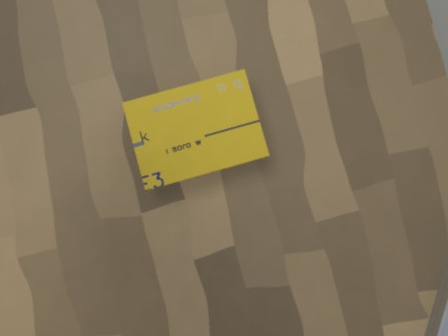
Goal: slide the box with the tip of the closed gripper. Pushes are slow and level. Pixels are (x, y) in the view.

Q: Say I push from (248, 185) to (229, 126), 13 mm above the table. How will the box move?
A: It slides, and turns counterclockwise by about 30° (seen from above).
